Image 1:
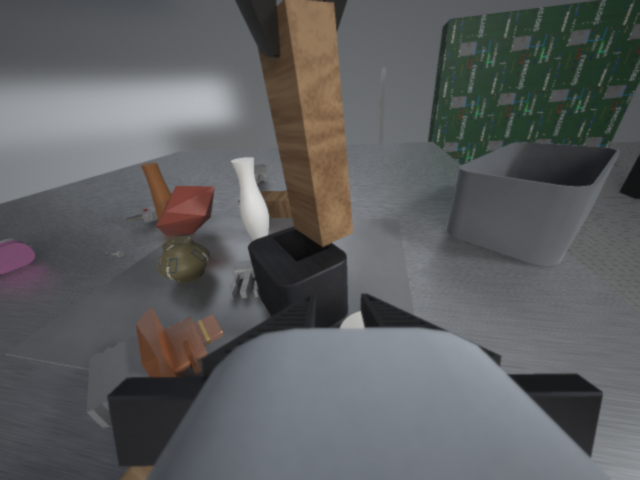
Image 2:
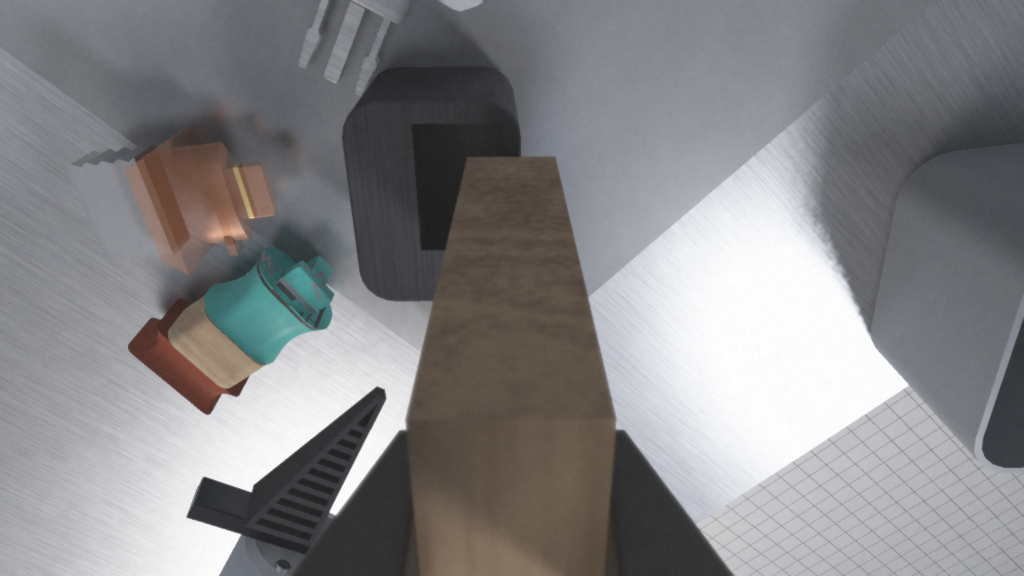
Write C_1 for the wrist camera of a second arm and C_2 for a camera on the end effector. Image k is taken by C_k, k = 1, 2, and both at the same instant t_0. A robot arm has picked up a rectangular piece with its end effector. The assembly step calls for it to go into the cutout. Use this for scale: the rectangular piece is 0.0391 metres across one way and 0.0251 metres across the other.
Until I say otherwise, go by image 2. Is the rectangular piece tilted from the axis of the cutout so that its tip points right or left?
Right

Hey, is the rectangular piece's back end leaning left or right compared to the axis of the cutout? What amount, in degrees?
2° left

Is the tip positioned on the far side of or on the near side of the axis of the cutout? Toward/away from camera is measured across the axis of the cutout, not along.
Far side

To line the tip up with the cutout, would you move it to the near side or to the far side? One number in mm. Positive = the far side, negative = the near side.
-7

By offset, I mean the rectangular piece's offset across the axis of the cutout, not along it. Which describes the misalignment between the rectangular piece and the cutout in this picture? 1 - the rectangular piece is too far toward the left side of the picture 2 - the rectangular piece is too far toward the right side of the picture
2

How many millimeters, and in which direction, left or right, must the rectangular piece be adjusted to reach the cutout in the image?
16 mm, left

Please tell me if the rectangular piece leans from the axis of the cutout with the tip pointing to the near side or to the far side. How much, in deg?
3° to the far side

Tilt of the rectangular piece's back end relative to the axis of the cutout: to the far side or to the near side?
Near side

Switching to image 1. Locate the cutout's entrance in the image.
[299, 242]

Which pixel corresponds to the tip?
[322, 230]

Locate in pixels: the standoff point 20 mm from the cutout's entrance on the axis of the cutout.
[296, 217]

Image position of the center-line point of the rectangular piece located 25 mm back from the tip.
[317, 197]

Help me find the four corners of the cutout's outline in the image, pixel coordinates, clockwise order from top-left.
[272, 237], [302, 227], [330, 247], [296, 261]

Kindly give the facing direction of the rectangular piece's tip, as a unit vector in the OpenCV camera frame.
[0.13, 0.88, 0.45]

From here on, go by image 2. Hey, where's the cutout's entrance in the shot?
[459, 189]

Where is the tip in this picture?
[511, 221]

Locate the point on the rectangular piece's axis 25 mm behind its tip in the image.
[511, 255]

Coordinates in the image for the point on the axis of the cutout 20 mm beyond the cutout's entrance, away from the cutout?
[457, 216]

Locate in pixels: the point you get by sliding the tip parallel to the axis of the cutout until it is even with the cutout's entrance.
[511, 211]

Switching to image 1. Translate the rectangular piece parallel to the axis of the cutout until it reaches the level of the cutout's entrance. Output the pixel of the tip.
[323, 239]

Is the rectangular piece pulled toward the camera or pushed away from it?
pushed

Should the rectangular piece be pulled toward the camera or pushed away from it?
pulled
